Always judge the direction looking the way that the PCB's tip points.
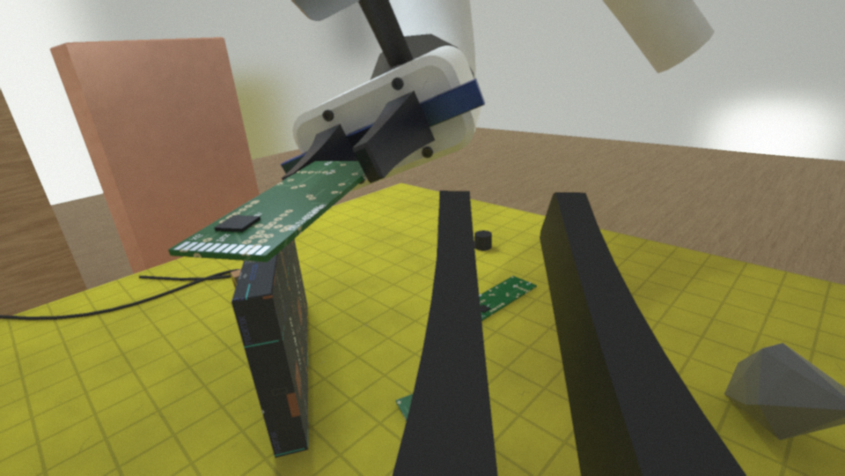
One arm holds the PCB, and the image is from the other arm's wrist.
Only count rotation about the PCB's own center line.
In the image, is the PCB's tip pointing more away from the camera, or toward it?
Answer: Toward
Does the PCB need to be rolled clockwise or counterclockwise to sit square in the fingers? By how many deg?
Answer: Clockwise, 20°
